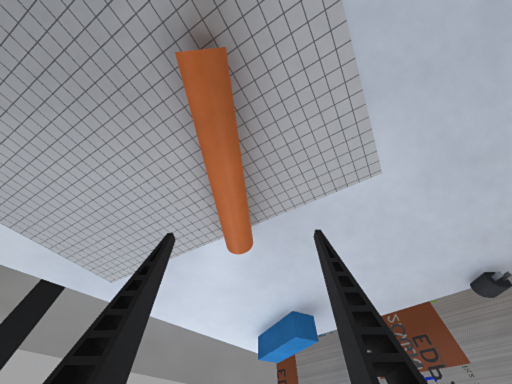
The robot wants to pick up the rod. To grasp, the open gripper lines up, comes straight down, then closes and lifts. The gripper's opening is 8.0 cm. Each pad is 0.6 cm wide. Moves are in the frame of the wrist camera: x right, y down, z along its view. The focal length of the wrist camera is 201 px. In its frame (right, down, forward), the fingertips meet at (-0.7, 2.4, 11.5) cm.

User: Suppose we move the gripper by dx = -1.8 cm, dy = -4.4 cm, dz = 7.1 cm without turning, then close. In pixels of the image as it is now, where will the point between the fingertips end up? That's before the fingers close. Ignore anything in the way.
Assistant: (228, 170)

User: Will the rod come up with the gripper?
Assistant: Yes.
